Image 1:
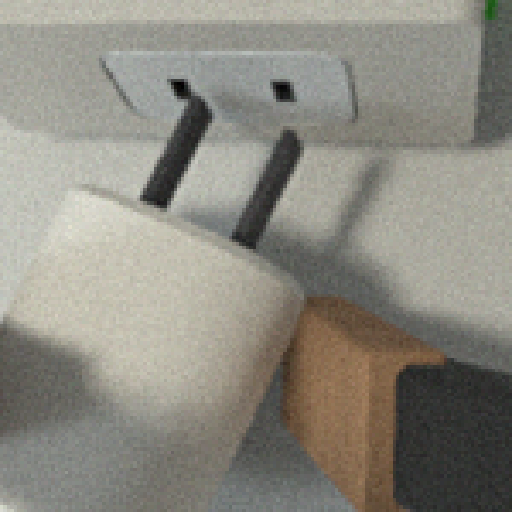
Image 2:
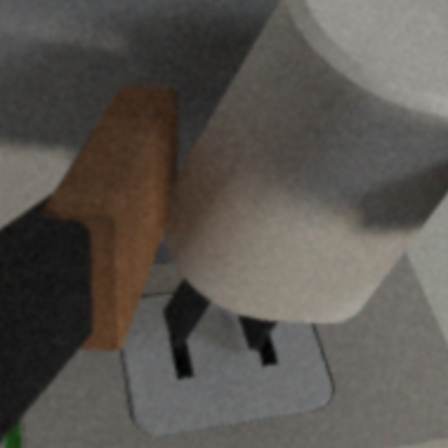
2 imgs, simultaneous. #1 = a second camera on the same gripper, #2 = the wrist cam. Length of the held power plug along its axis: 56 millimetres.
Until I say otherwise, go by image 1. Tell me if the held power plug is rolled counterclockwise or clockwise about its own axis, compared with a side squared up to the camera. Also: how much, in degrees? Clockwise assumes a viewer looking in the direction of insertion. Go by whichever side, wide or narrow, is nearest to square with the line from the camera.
counterclockwise, 20 deg
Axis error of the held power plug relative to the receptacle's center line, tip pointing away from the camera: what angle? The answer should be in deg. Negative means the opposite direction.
-5
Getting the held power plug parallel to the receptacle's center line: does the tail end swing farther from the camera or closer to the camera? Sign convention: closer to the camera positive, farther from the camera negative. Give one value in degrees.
5
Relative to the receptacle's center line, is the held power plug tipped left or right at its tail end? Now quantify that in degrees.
left, 20 deg
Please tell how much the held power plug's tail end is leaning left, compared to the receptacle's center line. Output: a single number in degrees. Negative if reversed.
20
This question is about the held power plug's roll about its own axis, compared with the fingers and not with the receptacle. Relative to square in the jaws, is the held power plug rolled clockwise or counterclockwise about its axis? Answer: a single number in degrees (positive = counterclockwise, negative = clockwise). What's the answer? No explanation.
24
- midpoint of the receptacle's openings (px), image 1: (232,90)
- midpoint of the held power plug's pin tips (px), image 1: (249,119)
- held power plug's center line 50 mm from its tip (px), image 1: (67,483)
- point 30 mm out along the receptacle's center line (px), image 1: (205,326)
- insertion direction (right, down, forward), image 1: [0.14, -0.96, 0.23]
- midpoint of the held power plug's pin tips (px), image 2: (209,332)
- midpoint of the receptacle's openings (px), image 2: (223,350)
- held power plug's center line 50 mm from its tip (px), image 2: (382,75)
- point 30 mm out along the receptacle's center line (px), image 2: (250,210)
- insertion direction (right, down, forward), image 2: [-0.18, 0.81, 0.56]
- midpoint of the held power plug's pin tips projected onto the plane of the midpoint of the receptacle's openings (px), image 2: (207,346)
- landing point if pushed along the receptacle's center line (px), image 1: (251,94)
